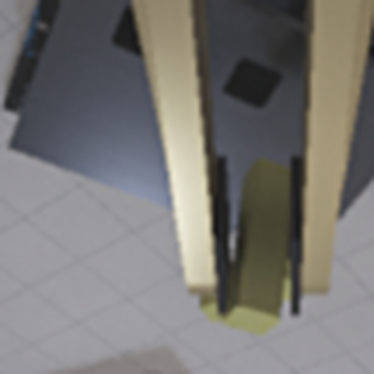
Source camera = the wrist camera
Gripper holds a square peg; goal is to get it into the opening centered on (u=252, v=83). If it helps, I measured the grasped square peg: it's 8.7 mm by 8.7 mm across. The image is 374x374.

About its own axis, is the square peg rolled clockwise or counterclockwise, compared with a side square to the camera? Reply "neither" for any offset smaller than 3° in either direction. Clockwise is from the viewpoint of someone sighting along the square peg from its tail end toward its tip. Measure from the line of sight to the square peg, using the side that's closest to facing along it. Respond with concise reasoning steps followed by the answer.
Across its tip, its midline runs from (249, 168) to (290, 182)
Square to the camera, that would run from (248, 172) to (291, 178)
So it's rolled about 18° clockwise
So: Clockwise

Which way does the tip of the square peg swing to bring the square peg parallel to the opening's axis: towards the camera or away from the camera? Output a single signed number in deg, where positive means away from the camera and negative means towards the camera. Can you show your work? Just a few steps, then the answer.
If it were straight, the square peg would be seen about 42° from end-on
It's seen about 53° from end-on
Its tail end leans 53 - 42 = 11° away from the camera, so its tip points towards the camera
So: 11

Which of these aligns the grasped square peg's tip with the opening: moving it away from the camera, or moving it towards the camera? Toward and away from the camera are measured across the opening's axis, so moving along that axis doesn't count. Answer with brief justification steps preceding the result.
Tip at (270, 175), opening at (252, 83)
Gap along the axis ≈ 14.9 mm
Pushed straight in, it lands at (269, 126)
Its miss has a component of 42.3 px away from the camera
Scale that way ≈ 4.08 px/mm
Offset = 42.3 / 4.08 = 10.4 mm
So: Towards

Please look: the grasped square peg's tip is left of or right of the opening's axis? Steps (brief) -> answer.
Tip at (270, 175), opening at (252, 83)
Gap along the axis ≈ 14.9 mm
Pushed straight in, it lands at (269, 126)
Its miss has a component of 17.0 px right
Scale that way ≈ 4.94 px/mm
Offset = 17.0 / 4.94 = 3.4 mm
So: Right

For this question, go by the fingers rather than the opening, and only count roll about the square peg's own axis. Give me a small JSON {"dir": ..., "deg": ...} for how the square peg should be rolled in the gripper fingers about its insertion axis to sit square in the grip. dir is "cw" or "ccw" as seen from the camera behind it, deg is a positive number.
{"dir": "ccw", "deg": 23}

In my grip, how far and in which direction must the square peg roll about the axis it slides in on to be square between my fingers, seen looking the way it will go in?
23° counterclockwise

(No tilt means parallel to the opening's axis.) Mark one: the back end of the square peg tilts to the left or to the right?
left

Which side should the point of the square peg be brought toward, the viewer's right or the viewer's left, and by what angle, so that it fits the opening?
The viewer's left, 6°
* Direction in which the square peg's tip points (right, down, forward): [0.10, -0.90, 0.42]
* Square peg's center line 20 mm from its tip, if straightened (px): (270, 249)
